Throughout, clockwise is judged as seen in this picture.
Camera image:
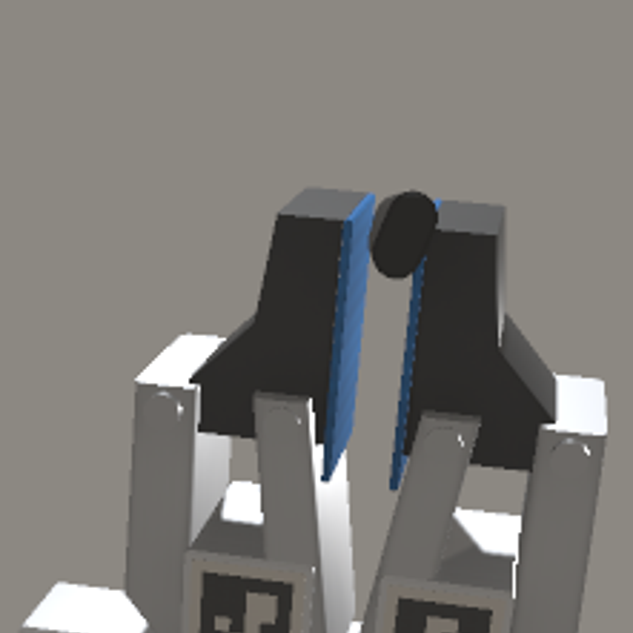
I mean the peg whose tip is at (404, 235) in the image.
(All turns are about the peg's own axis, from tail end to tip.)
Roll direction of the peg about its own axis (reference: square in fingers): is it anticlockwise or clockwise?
Clockwise
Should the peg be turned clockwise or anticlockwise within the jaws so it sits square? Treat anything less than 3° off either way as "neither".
Anticlockwise
